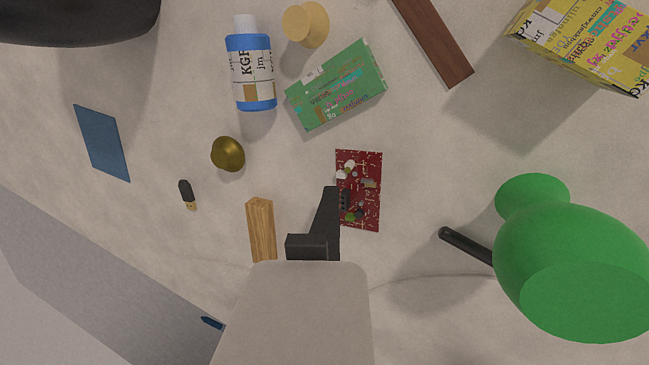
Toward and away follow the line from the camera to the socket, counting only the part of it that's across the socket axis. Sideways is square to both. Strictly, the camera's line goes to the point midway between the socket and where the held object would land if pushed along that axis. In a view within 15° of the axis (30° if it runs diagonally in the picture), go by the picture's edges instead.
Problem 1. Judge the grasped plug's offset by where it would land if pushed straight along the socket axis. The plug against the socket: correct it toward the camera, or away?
away
